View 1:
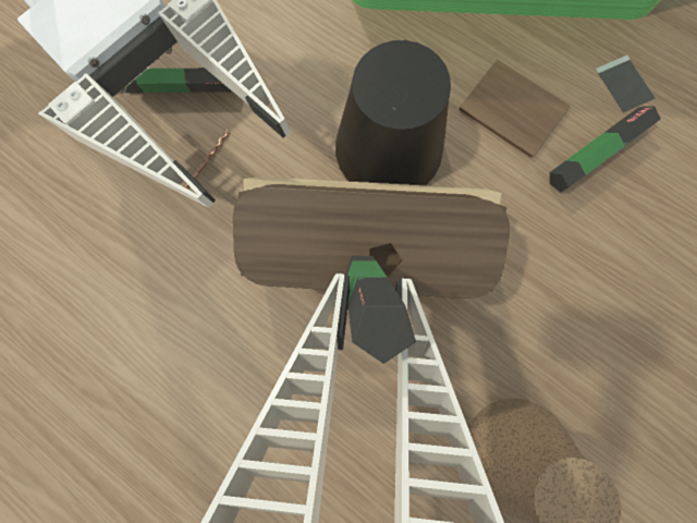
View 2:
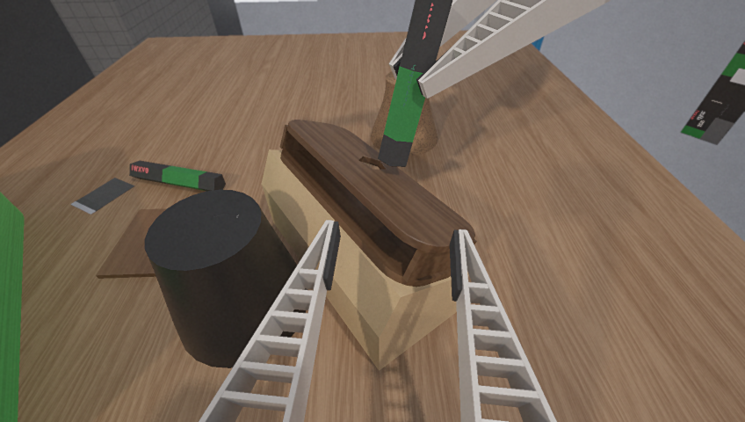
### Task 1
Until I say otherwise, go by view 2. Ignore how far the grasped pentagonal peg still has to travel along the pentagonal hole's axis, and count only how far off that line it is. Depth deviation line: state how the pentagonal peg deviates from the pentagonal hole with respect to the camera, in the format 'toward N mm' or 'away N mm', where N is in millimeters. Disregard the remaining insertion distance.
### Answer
toward 4 mm
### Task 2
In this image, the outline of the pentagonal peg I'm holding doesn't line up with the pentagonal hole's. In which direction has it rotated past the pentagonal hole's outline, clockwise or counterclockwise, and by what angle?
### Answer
Clockwise, 16°.
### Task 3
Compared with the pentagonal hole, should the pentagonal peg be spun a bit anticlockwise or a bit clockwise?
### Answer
anticlockwise
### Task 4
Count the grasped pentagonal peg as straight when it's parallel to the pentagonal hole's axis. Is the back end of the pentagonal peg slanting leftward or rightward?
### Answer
It slants leftward.
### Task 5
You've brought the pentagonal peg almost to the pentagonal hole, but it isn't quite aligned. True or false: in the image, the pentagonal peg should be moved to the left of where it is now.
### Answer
True
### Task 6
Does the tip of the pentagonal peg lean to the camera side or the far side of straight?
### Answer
It leans to the far side, by 2°.
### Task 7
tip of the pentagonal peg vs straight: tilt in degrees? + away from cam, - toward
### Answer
+2°
